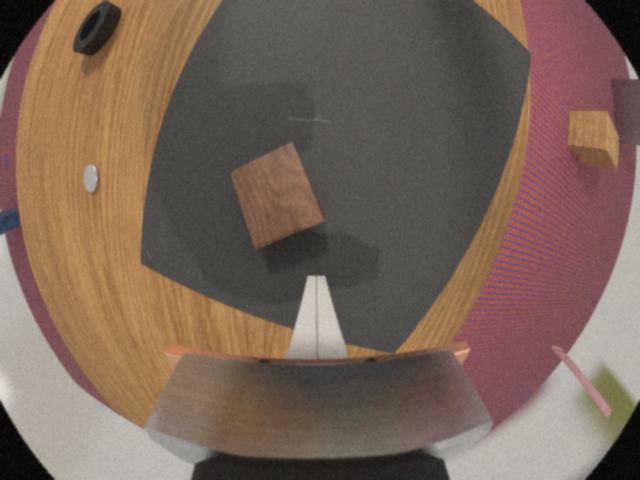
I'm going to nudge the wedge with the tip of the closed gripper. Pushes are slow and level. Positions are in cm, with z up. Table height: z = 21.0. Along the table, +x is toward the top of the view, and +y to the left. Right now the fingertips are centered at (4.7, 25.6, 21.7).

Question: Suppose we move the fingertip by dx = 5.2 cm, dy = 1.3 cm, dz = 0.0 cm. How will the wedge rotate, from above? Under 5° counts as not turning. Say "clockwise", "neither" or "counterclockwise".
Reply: counterclockwise
